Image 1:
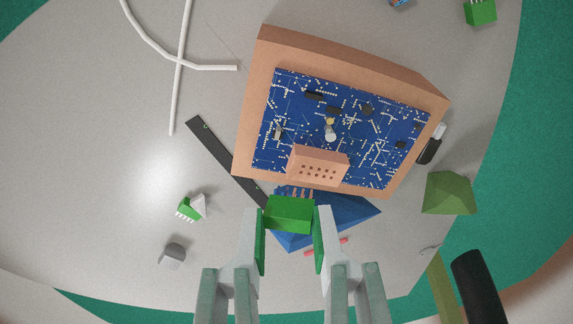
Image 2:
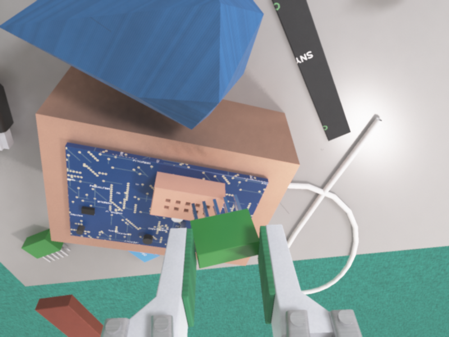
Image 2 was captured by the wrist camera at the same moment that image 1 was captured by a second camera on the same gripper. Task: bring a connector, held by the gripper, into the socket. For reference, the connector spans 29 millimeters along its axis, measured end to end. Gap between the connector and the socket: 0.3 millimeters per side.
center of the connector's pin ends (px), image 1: (295, 191)
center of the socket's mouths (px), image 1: (318, 172)
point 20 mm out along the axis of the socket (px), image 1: (322, 196)
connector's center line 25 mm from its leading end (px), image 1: (287, 220)
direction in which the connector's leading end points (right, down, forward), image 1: [0.19, -0.57, 0.80]
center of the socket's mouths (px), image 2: (186, 207)
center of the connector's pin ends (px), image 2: (214, 203)
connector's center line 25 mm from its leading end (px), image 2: (227, 248)
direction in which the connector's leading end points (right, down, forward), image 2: [-0.24, -0.70, 0.67]
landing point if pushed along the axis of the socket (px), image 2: (214, 193)
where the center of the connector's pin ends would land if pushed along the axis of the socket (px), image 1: (294, 184)
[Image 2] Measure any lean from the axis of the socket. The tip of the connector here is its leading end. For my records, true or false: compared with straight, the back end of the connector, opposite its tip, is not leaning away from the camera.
False
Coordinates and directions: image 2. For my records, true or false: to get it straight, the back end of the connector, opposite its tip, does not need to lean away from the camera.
True
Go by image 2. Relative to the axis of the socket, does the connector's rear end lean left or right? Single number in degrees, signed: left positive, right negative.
-13
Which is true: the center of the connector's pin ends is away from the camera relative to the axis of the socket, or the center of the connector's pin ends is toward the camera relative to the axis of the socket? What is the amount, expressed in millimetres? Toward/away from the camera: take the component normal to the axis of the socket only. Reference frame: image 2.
toward, 10.8 mm
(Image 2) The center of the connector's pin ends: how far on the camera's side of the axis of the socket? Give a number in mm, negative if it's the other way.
+10.8
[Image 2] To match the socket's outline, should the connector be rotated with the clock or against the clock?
with
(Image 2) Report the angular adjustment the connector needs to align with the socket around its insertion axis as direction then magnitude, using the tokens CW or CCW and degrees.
CW 16
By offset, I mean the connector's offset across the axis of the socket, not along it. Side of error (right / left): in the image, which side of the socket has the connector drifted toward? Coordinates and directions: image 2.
Right
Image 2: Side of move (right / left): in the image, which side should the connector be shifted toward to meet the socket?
Left
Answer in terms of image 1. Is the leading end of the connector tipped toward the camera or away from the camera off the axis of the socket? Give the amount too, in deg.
away, 6°
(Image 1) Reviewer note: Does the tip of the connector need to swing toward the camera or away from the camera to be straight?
The tip needs to swing 6° toward the camera.
